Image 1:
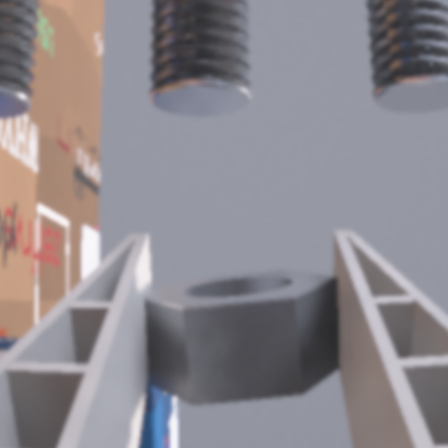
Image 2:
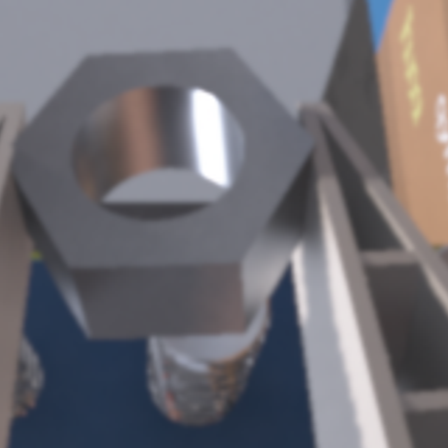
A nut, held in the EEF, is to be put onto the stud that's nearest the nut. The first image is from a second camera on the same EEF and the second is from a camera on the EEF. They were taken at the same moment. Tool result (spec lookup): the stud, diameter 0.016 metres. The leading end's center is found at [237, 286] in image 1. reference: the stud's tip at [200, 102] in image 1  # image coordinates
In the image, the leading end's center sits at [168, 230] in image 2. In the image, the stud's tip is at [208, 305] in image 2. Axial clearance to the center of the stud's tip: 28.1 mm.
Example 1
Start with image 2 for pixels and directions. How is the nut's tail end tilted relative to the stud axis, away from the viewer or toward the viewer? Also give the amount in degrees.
14° away
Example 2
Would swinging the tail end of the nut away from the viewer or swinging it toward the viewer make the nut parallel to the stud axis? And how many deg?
14° toward
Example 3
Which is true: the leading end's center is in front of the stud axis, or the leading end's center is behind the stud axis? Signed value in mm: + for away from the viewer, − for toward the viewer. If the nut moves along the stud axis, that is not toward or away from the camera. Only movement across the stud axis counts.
0
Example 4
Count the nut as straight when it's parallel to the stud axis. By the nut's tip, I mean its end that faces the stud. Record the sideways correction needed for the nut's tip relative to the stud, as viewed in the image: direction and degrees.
Left, 6°
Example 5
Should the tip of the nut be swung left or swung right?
It should be swung left.
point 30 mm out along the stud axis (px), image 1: [201, 299]
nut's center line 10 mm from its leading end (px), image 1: [244, 352]
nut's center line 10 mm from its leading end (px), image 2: [160, 172]
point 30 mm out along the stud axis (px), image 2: [220, 230]
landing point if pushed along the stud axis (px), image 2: [167, 300]
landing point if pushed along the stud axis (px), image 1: [234, 103]
